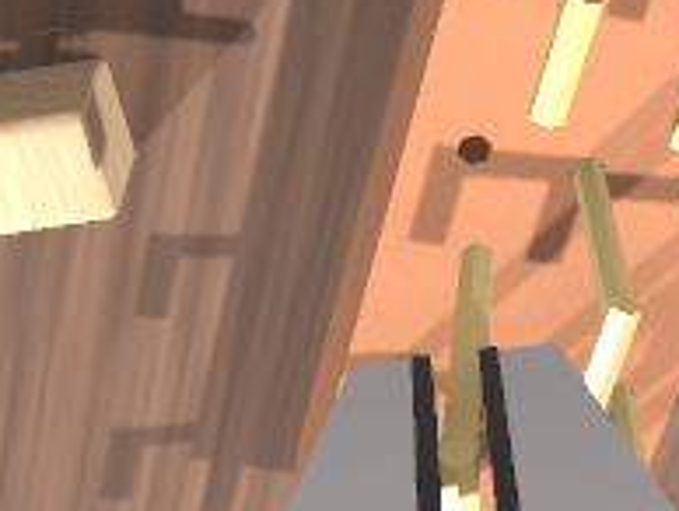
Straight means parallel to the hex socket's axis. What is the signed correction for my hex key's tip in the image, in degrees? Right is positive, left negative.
-5.7°
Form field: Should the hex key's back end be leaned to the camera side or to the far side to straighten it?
The back end should be leaned 2.2° to the far side.
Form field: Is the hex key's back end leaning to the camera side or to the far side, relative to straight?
The back end leans 2.2° to the camera side.
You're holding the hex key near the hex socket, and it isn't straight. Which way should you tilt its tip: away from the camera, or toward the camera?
toward
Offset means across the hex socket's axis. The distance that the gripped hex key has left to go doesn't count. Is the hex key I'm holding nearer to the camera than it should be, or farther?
It's farther than it should be.
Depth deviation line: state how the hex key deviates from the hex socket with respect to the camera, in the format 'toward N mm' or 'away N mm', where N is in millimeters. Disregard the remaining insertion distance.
away 1 mm
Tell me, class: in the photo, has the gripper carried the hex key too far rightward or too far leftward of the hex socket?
It has carried it too far leftward.
